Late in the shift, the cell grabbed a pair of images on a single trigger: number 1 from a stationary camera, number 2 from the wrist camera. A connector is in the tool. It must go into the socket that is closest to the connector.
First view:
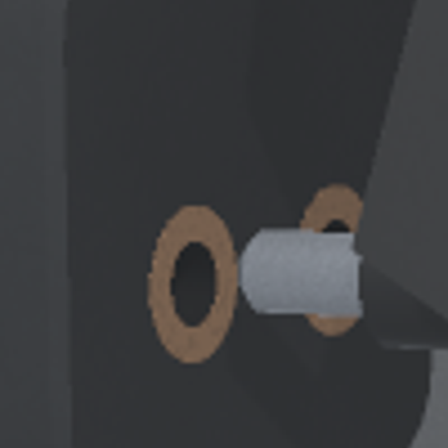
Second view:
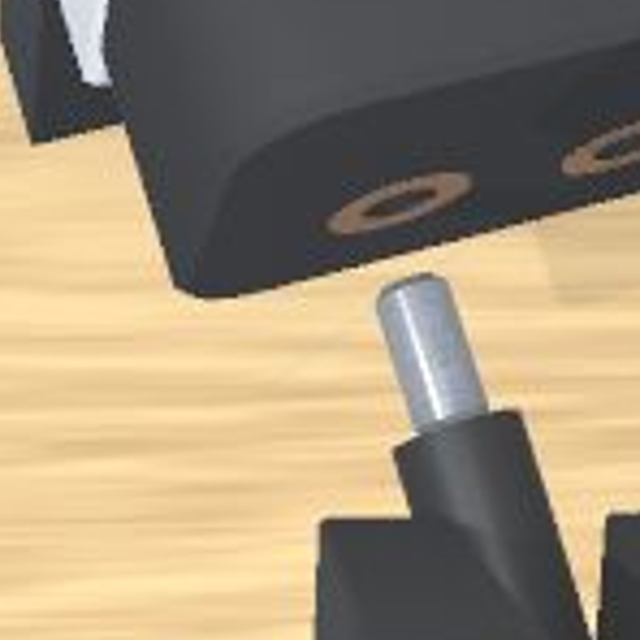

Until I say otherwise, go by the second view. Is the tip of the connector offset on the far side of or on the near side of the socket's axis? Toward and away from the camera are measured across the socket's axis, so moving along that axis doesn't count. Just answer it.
Near side
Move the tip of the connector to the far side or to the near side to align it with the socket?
Far side
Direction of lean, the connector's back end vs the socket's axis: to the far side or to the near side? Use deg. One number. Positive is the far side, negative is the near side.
0
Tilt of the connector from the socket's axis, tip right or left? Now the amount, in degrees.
0°
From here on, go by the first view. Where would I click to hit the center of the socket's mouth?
[194, 284]
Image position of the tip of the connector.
[254, 271]
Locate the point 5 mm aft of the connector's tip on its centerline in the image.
[317, 273]
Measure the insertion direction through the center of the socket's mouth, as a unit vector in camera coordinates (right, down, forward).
[-0.81, -0.10, 0.57]
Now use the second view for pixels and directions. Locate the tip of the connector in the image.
[407, 282]
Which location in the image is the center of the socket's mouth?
[399, 203]
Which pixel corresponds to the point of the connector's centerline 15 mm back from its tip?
[473, 486]
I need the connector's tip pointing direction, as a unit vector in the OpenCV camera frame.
[-0.26, -0.94, 0.24]
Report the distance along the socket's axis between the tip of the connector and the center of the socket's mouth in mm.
6.0 mm
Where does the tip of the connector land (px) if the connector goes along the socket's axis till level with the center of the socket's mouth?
[380, 203]
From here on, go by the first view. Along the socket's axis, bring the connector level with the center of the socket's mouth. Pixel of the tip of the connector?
[179, 267]
